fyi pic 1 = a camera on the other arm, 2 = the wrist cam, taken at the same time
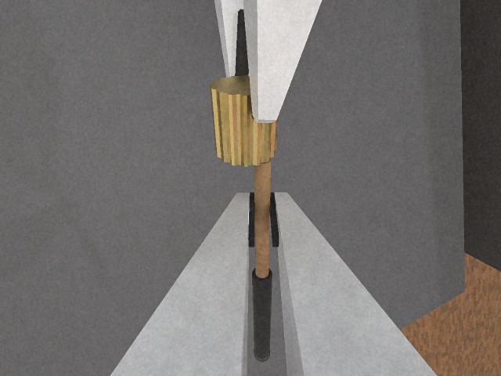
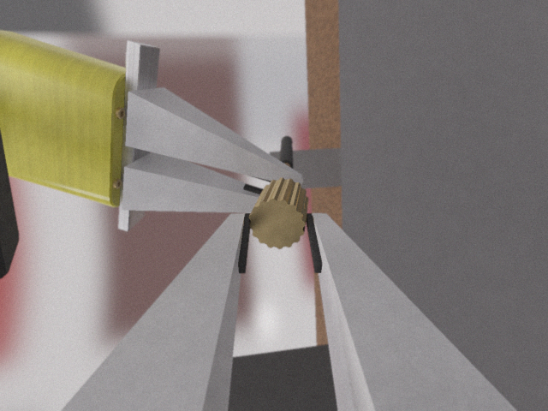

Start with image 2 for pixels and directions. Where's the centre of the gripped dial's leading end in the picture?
[284, 200]
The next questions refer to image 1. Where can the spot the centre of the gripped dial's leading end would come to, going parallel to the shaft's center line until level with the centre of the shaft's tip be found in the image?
[246, 162]
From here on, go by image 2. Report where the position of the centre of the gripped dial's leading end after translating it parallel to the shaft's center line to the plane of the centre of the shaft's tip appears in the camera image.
[284, 196]
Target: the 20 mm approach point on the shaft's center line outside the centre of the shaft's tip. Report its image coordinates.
[283, 231]
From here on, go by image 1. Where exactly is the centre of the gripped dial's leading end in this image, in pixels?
[245, 150]
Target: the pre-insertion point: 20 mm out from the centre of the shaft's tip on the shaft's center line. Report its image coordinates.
[262, 101]
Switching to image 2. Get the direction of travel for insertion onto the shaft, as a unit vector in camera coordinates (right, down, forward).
[0.05, -0.44, 0.90]
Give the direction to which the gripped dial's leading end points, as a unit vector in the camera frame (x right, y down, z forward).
[0.16, -0.43, 0.89]
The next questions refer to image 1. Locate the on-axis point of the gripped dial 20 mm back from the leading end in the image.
[245, 90]
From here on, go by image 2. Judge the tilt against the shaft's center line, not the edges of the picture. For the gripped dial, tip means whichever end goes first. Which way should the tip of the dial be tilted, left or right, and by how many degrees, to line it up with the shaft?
Left, 7 degrees
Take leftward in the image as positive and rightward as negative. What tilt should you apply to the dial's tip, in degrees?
7°
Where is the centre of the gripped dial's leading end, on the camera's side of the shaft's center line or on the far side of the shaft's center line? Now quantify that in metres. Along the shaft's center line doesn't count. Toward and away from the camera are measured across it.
camera's side, 0.0060 m
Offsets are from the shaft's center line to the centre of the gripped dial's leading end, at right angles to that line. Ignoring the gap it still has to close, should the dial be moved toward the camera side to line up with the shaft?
No
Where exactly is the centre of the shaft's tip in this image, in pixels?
[284, 208]
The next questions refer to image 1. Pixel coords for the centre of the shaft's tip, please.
[262, 160]
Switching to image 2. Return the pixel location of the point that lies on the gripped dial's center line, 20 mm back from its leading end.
[277, 222]
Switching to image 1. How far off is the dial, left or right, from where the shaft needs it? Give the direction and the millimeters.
5.7 mm left
